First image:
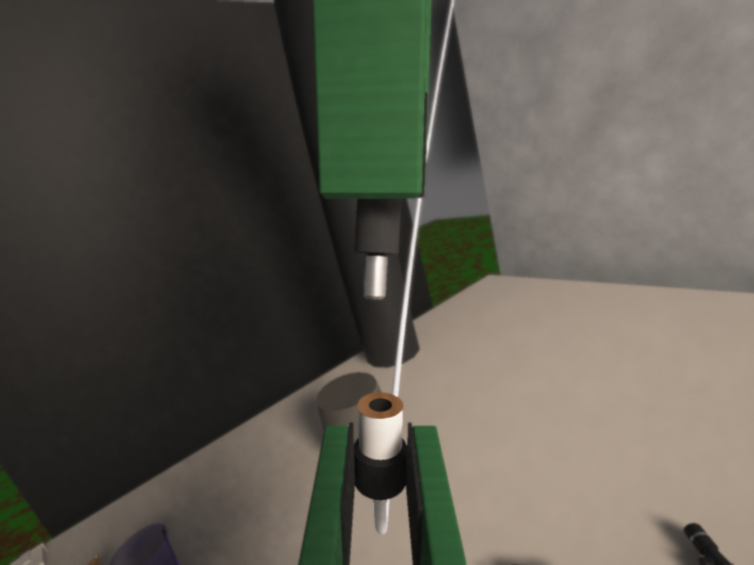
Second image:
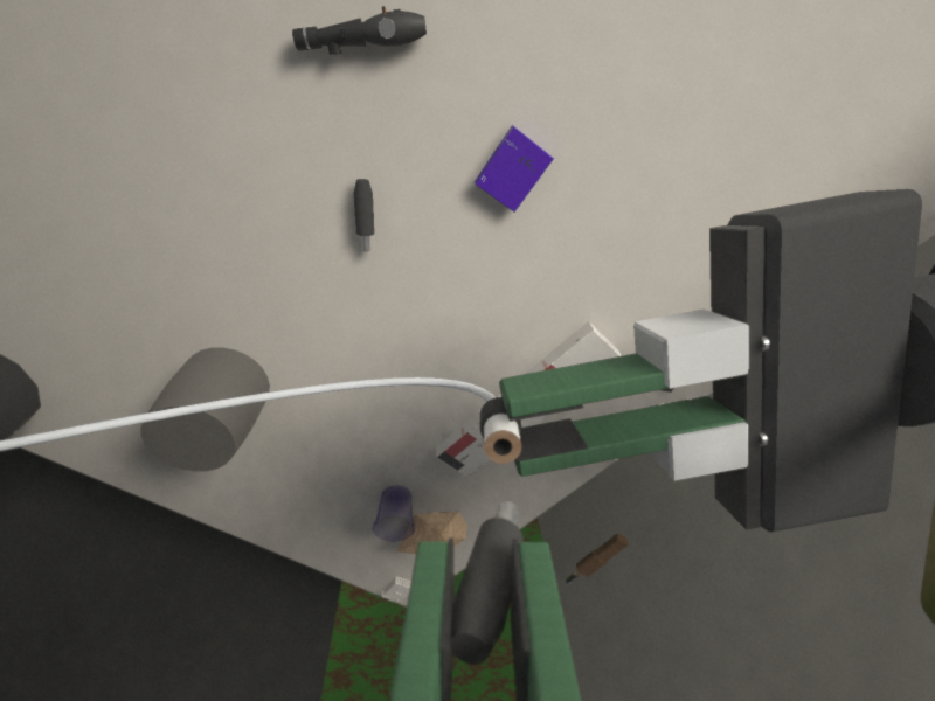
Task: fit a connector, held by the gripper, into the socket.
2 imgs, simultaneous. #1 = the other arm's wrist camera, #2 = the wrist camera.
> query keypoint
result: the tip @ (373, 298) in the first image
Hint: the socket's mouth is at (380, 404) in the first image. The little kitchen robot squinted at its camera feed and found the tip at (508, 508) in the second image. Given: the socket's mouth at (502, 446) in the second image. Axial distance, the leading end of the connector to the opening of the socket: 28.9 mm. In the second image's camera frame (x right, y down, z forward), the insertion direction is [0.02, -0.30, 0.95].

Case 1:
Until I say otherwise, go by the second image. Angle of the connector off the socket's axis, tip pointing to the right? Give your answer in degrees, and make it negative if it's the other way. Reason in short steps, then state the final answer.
Tip at (508, 508)
30 mm back along its center line: (482, 599)
If it were straight, that would be at (518, 605)
The difference has a component of 35.0 px to the left
At about 5.08 px/mm, that's 35.0 / 5.08 = 6.9 mm
Its back end leans asin(6.9 / 30) = 13° that way, so its tip points to the right
So: 13

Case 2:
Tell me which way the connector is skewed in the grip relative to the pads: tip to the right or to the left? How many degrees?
right, 13°

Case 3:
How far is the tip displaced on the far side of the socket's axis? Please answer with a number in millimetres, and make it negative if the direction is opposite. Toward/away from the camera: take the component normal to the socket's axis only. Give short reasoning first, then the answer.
The second image: tip at (508, 508), socket at (502, 446)
The first image: tip at (373, 298), socket at (380, 404)
Let g be the gap along the axis, d the offset away from the second image's camera, and s the offset to the right in the second image
s ≈ -0.1 mm
In the second image it looks 15.7 mm out along the axis: 0.49 g + 0.87 d = 15.7
In the first image it looks 24.3 mm out along the axis: 0.84 g + 0.03 d - 0.55 s = 24.3
Solving: g = 28.8 mm, d = 1.8 mm
So: 1.8

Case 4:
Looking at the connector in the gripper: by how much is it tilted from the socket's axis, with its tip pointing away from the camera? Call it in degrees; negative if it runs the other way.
2
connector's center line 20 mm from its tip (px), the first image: (378, 215)
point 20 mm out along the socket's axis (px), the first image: (380, 333)
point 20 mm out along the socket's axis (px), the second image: (506, 483)
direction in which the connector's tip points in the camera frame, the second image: [0.26, -0.28, 0.93]
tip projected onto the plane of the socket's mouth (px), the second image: (502, 451)
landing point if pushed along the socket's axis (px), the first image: (374, 404)

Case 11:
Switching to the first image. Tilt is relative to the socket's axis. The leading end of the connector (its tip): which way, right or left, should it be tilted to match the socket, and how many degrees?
Right, 3°

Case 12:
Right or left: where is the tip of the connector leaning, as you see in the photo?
left
